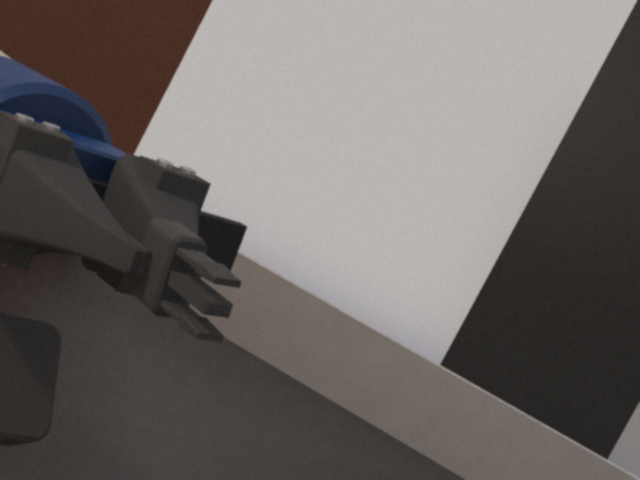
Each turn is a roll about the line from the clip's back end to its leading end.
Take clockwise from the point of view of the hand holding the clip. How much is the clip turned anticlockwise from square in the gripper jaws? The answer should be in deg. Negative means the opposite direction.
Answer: -5
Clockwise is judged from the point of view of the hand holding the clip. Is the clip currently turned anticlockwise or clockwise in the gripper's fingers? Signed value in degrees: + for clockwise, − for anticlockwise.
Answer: +5
